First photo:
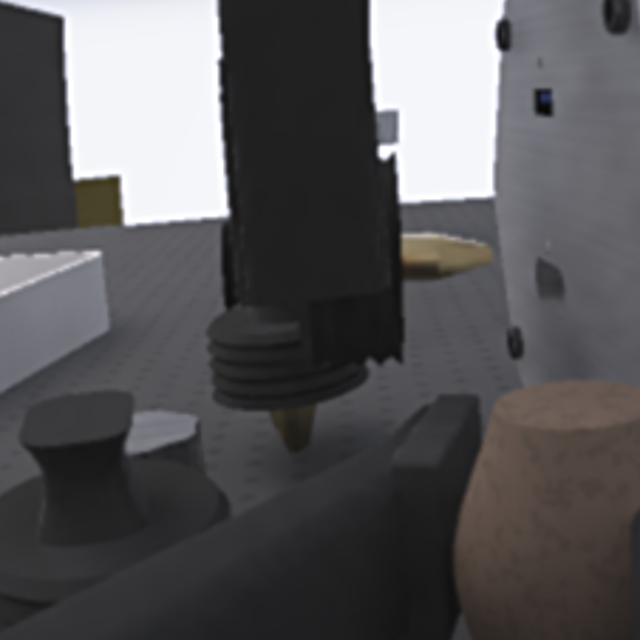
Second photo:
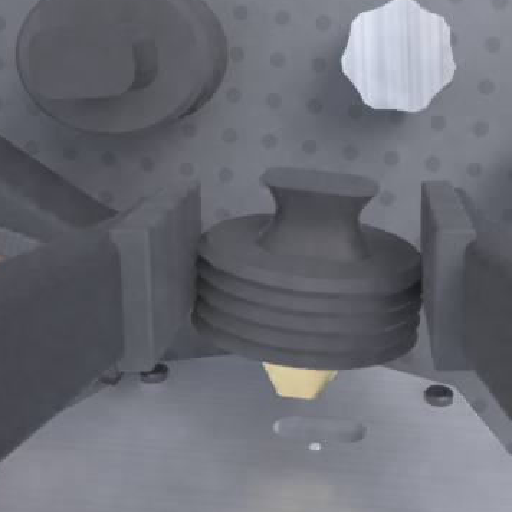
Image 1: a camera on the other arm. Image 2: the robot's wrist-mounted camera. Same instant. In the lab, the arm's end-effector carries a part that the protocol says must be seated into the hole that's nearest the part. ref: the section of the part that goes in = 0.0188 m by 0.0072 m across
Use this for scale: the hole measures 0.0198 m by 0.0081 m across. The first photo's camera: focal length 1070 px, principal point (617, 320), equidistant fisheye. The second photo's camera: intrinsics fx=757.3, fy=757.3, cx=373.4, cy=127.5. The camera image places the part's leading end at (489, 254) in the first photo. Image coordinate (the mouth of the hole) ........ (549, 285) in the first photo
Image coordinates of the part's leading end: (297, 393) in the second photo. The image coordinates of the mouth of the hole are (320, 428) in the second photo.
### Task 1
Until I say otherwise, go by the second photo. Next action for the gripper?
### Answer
Swing the part's rear end 5 degrees left and 3 degrees farther from the camera, pivoting on its tip. Roll it 5 degrees clockwise, as seen from its rear end. Move the part 4.9 mm right and 6.3 mm farther from the camera. Then push it straight in.
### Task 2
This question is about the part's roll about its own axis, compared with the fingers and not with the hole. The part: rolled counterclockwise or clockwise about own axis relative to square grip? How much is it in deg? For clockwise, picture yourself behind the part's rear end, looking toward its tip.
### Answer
0 degrees
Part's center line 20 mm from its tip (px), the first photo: (371, 258)
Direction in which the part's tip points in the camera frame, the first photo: [0.97, -0.04, 0.24]
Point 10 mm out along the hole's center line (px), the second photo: (321, 384)
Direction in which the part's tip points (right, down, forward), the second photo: [-0.12, 0.97, 0.20]
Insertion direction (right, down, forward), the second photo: [-0.04, 0.99, 0.16]
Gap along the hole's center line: 11.5 mm
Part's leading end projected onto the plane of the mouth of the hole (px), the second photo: (296, 446)
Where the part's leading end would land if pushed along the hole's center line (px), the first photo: (554, 248)
